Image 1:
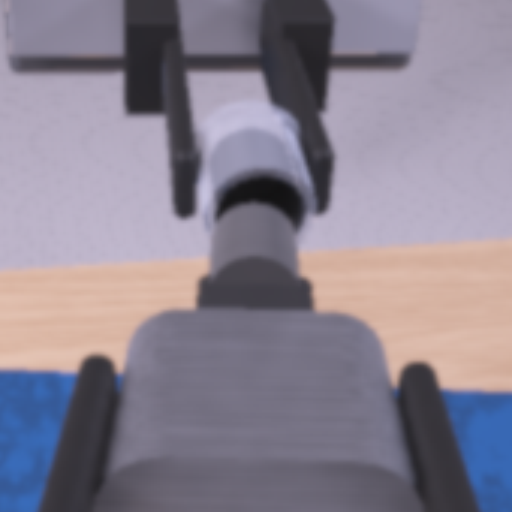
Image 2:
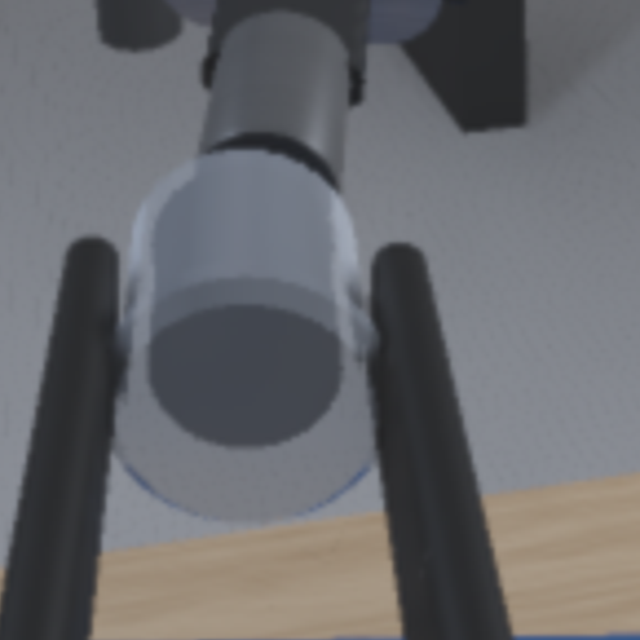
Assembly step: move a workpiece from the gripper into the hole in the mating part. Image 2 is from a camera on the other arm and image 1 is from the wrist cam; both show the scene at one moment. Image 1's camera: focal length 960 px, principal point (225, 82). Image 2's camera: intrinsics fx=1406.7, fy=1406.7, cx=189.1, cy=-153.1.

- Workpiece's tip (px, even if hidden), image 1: (253, 241)
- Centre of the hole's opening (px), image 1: (260, 214)
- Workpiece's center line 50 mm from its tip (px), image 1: (255, 384)
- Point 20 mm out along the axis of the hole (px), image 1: (273, 273)
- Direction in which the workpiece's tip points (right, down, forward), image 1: [0.02, -0.29, 0.96]
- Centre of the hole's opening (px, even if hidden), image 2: (242, 246)
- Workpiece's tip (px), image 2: (266, 187)
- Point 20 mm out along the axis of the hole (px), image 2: (241, 155)
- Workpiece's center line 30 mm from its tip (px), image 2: (288, 39)
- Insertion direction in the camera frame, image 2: [-0.03, 0.30, -0.95]
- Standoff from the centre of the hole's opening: 10.8 mm
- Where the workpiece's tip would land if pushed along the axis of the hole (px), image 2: (268, 239)
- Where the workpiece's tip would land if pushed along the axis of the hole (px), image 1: (247, 210)
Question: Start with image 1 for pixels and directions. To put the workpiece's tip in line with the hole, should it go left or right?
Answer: Right
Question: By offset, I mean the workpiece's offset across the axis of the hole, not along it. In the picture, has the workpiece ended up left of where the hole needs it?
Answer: Yes
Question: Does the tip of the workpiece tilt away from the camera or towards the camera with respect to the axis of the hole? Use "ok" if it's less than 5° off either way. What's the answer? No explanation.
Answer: Away
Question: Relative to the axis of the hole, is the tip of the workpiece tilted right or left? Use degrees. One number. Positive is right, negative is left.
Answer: 5
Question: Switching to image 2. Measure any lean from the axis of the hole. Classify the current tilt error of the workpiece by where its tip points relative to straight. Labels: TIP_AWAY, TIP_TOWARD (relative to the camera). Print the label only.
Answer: TIP_AWAY
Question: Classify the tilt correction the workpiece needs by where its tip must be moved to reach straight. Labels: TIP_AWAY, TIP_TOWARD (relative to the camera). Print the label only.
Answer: TIP_TOWARD
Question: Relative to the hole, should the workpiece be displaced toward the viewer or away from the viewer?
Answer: Away from the viewer
